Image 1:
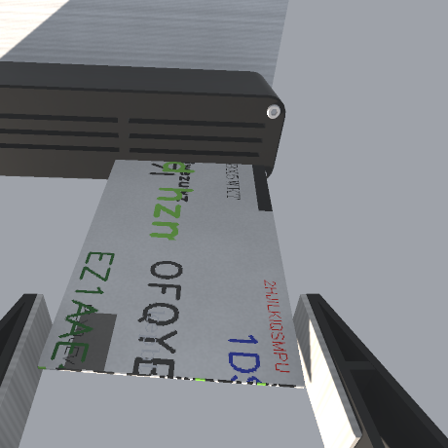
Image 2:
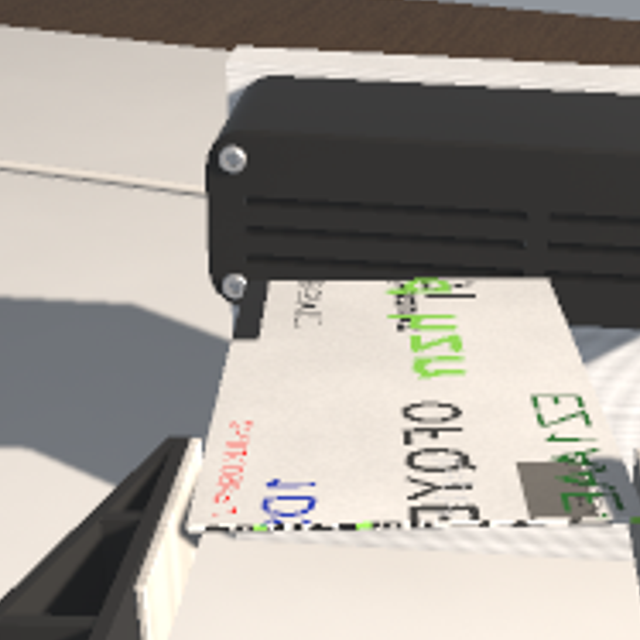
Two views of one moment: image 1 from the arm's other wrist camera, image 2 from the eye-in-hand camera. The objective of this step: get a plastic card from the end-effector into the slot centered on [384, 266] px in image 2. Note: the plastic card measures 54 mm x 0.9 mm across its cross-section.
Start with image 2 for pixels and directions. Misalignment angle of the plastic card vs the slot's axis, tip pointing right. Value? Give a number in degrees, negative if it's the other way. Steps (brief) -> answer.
Tip at (397, 281)
50 mm back along its center line: (407, 398)
If it were straight, that would be at (379, 423)
The difference has a component of 24.3 px right
At about 6.97 px/mm, that's 24.3 / 6.97 = 3.5 mm
Its tail end leans asin(3.5 / 50) = 4° that way, so its tip points left
So: -4
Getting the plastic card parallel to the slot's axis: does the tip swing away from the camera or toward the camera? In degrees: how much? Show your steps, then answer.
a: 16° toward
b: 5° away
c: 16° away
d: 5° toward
If it were straight, the plastic card would be seen about 24° from end-on
It's seen about 19° from end-on
Its tail end leans 24 - 19 = 5° toward the camera, so its tip points away from the camera
So: d
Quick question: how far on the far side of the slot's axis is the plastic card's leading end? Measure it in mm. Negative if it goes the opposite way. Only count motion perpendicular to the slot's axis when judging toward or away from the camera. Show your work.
Image 2: tip at (397, 281), slot at (384, 266)
Image 1: tip at (188, 163), slot at (197, 123)
Let g be the gap along the axis, d the offset away from image 2's camera, and s the offset to the right in image 2
s ≈ 2.9 mm
In image 2 it looks 2.4 mm out along the axis: 0.4 g + 0.92 d - 0.01 s = 2.4
In image 1 it looks 12.9 mm out along the axis: 0.32 g - 0.89 d - 0.31 s = 12.9
Solving: g = 22.8 mm, d = -7.3 mm
So: -7.3
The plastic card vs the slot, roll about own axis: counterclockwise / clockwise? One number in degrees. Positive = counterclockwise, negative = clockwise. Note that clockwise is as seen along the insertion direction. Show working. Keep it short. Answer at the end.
Across its tip, its midline runs from (253, 283) to (540, 280)
Matched to the slot, that would run from (253, 278) to (539, 285)
So it's rolled about 2° counterclockwise
So: 2
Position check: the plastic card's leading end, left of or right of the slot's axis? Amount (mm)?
2.9 mm right
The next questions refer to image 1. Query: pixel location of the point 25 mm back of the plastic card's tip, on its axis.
(185, 202)
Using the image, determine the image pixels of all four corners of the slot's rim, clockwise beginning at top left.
(129, 118), (265, 123), (264, 128), (129, 123)
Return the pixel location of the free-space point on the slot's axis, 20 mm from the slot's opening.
(200, 142)
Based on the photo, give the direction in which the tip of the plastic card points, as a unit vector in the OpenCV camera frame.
[0.08, -0.70, 0.71]
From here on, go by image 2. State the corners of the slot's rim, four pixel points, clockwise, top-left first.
(246, 254), (522, 269), (521, 278), (246, 263)
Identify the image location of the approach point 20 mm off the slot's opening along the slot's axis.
(377, 309)
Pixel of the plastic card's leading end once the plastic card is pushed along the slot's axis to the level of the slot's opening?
(403, 234)
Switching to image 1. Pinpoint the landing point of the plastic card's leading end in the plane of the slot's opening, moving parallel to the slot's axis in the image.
(187, 140)
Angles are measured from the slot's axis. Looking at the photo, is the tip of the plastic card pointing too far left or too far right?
It's pointing too far right.
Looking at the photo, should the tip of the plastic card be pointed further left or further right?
It should be pointed further left.
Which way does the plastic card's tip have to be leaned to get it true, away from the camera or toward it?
Away
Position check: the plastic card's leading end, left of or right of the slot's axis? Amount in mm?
4.9 mm left
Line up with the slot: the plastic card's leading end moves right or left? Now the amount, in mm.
4.9 mm right
